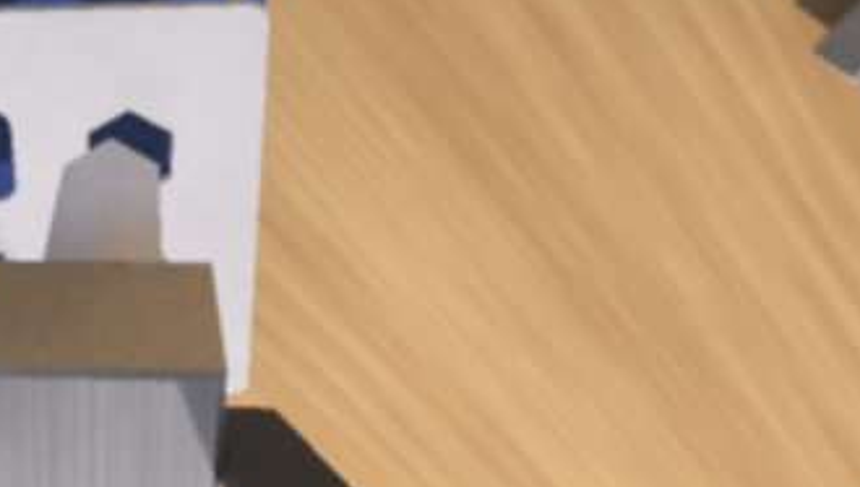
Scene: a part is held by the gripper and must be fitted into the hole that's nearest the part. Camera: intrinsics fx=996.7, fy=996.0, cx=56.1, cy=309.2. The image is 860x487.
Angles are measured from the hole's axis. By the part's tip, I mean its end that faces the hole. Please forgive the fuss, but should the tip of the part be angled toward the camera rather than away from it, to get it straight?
Yes
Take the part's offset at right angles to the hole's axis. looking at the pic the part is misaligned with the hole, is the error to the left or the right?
to the left
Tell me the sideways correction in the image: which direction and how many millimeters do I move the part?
Right, 3.3 mm
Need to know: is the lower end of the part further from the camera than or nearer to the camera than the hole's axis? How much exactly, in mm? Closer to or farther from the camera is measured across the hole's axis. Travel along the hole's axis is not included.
nearer, 4.3 mm
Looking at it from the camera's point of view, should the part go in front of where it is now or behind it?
behind
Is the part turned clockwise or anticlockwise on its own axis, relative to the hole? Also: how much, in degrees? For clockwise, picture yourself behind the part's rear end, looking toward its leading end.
clockwise, 1°
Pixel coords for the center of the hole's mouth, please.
(129, 155)
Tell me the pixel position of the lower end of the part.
(111, 191)
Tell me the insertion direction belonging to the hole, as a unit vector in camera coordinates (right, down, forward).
[0.09, -0.55, 0.83]
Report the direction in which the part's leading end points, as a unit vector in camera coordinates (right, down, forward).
[0.08, -0.45, 0.89]
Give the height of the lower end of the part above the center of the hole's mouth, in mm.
27.7 mm
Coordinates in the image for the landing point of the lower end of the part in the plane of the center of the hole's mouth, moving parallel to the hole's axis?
(116, 137)
